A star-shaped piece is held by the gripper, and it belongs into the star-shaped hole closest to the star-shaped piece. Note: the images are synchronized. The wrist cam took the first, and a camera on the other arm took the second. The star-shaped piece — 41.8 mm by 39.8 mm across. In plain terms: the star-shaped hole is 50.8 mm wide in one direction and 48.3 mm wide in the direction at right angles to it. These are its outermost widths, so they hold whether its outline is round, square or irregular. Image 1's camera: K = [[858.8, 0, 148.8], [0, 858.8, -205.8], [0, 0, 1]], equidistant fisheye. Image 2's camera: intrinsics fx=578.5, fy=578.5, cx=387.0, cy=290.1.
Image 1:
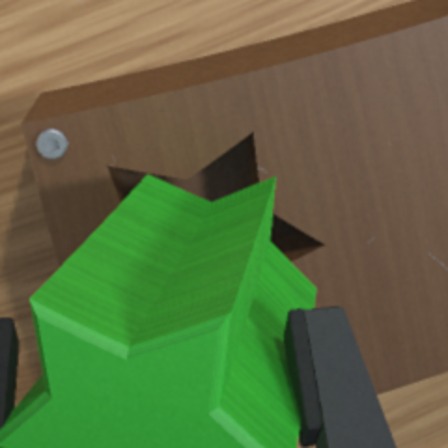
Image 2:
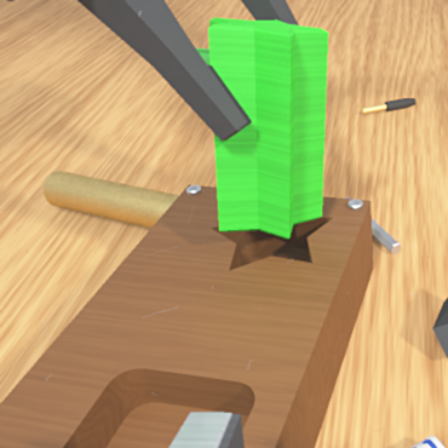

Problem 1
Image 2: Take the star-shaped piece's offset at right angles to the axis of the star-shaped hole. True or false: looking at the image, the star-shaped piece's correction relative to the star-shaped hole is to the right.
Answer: True
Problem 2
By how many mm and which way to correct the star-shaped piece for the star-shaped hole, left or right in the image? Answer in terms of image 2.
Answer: 1 mm right
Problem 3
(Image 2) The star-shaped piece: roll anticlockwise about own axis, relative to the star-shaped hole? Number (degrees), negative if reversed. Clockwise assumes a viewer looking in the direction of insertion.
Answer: -12
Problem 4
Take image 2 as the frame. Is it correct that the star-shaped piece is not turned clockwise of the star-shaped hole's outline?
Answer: No
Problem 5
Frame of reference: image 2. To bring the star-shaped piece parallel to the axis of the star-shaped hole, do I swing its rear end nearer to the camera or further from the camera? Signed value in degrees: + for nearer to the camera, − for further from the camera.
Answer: 10
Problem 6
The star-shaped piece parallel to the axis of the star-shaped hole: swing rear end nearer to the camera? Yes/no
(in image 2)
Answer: yes
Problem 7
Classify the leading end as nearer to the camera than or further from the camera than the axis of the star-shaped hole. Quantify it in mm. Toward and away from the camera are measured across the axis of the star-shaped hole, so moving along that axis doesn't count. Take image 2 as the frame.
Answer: nearer, 1 mm
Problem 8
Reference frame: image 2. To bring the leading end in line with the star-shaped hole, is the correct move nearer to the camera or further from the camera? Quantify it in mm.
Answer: further, 1 mm
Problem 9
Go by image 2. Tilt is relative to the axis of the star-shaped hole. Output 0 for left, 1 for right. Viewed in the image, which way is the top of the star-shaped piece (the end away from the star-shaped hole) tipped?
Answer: 1
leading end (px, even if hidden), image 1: (213, 255)
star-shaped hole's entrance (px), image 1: (202, 241)
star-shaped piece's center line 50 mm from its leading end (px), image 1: (162, 362)
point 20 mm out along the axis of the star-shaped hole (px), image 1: (210, 275)
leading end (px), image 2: (266, 219)
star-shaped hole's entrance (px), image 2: (272, 234)
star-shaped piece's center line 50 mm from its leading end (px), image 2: (264, 87)
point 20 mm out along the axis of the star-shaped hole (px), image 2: (264, 191)
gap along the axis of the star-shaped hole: 8 mm
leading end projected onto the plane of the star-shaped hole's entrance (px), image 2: (269, 236)
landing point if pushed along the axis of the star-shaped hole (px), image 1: (210, 242)
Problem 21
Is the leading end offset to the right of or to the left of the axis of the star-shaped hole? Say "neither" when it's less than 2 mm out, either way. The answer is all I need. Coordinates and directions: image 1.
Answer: neither
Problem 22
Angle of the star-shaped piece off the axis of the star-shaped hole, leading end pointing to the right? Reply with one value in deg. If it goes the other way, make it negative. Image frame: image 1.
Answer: 13
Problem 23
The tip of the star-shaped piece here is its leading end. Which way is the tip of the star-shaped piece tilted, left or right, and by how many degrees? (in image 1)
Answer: Right, 13 degrees
